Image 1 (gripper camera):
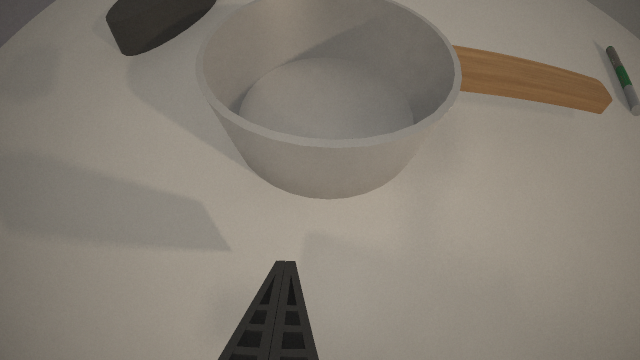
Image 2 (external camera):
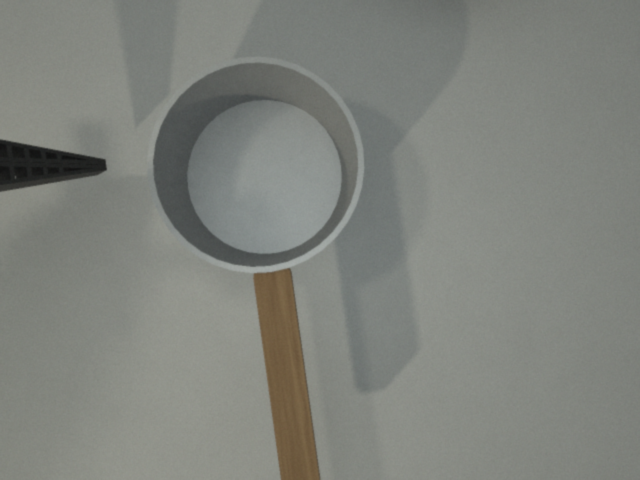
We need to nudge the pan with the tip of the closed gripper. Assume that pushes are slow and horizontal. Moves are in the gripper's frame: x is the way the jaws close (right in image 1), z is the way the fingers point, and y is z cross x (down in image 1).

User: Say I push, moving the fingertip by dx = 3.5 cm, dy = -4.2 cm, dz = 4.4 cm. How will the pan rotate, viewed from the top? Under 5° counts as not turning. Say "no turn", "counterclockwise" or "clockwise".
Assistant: counterclockwise
